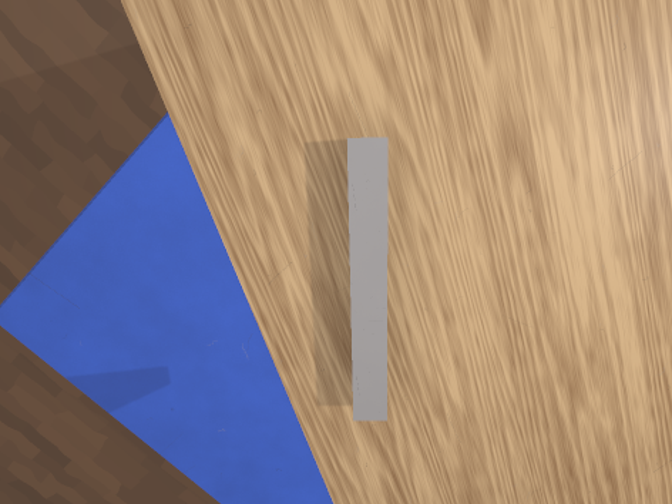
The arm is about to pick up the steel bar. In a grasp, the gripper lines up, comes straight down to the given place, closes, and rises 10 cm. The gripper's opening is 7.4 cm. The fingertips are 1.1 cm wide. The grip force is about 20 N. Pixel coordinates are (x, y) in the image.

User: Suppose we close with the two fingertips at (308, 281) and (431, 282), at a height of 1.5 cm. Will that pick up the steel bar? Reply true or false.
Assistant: true
